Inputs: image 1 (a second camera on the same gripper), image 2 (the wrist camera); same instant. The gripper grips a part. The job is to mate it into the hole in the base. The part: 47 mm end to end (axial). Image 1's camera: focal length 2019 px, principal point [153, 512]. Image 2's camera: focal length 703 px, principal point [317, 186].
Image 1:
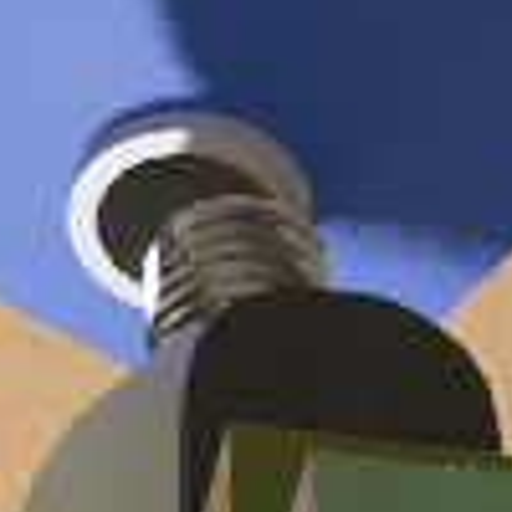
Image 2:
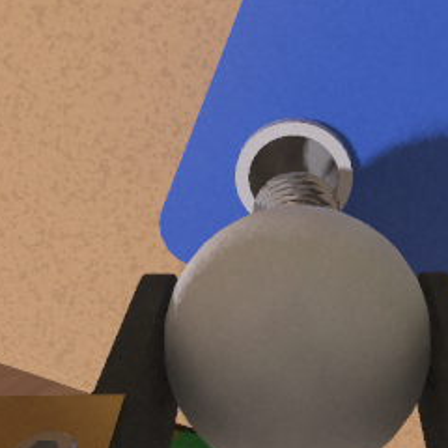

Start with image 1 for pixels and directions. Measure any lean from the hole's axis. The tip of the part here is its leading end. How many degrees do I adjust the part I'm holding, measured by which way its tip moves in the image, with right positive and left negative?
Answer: 6°

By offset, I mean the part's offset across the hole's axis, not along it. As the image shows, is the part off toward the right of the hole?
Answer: Yes
